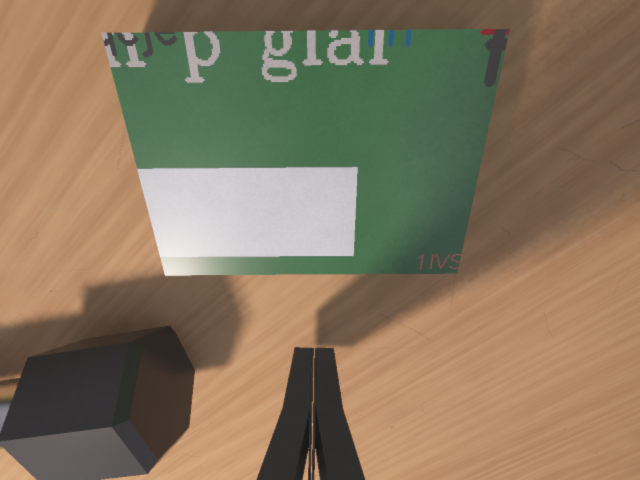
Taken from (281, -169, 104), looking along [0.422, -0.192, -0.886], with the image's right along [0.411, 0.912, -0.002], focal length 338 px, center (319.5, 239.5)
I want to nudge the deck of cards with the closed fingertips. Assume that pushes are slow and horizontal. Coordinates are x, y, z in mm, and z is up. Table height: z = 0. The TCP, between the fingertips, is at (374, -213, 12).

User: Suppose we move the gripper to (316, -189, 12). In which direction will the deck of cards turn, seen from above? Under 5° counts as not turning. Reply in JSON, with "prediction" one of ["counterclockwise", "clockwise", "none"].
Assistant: {"prediction": "none"}

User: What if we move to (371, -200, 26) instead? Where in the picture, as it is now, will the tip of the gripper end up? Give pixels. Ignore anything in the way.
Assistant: (345, 382)
